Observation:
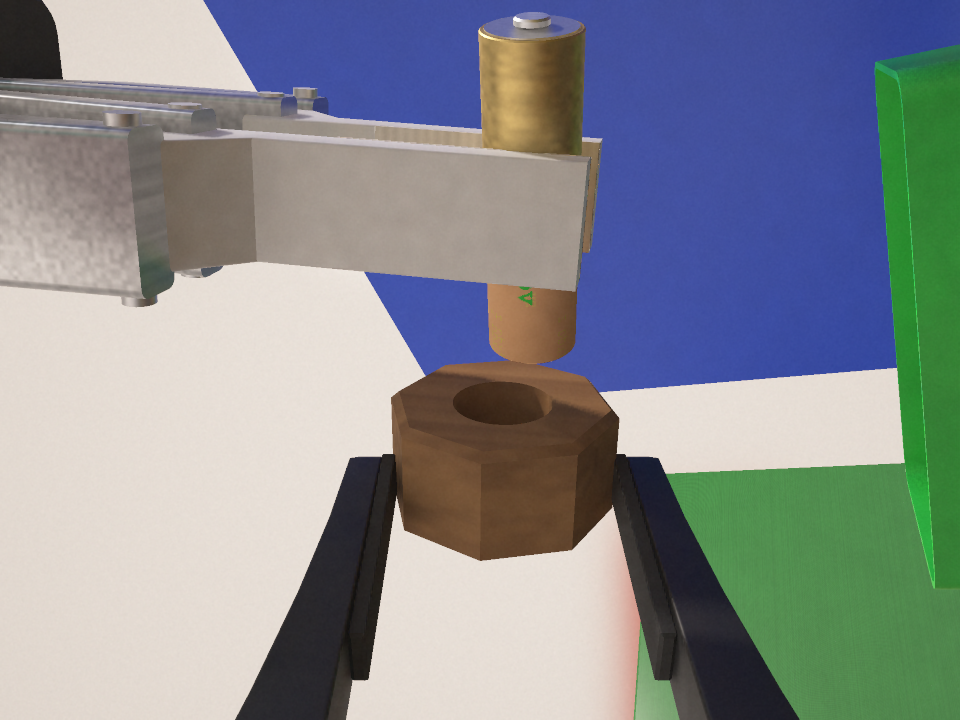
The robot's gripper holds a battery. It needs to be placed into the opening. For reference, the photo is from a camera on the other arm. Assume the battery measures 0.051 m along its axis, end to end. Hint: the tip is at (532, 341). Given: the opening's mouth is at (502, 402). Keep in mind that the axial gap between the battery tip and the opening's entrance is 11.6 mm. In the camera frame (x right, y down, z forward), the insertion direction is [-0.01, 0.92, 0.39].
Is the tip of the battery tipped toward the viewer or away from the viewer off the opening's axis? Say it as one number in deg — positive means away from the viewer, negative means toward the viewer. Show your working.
If it were straight, the battery would be seen about 69° from end-on
It's seen about 57° from end-on
Its rear end leans 69 - 57 = 12° toward the viewer, so its tip points away from the viewer
Answer: 12

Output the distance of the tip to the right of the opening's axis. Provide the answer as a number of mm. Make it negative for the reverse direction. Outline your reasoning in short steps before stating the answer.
Tip at (532, 341), opening at (502, 402)
Gap along the axis ≈ 11.6 mm
Pushed straight in, it lands at (530, 404)
Its miss has a component of 27.3 px to the right
Scale that way ≈ 5.83 px/mm
Offset = 27.3 / 5.83 = 4.7 mm
Answer: 4.7

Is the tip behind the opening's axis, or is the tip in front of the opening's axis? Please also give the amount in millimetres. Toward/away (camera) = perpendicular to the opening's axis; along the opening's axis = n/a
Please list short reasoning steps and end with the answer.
Tip at (532, 341), opening at (502, 402)
Gap along the axis ≈ 11.6 mm
Pushed straight in, it lands at (530, 404)
Its miss has a component of 1.0 px toward the viewer
Scale that way ≈ 2.52 px/mm
Offset = 1.0 / 2.52 = 0.4 mm
Answer: 0.4 mm in front

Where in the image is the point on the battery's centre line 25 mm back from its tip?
(532, 201)

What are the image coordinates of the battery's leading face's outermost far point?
(532, 318)

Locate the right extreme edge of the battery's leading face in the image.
(575, 341)

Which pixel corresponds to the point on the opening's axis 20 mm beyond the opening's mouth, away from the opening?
(505, 291)

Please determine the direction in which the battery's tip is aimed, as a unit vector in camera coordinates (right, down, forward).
[0.04, 0.83, 0.56]

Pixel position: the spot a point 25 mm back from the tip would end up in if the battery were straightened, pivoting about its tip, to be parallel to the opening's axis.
(537, 190)
